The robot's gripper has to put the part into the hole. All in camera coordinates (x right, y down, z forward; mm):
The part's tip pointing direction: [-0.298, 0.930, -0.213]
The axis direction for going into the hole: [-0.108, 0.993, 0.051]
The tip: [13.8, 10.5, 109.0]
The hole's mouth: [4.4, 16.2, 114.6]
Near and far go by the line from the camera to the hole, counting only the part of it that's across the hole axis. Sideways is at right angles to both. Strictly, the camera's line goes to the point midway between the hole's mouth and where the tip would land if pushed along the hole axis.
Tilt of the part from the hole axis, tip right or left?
Left
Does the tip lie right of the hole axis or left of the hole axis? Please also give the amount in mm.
Right, 9.2 mm
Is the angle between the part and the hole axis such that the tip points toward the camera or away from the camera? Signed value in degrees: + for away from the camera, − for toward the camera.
-16
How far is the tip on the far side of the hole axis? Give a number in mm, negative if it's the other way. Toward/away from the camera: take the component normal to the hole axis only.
-4.4
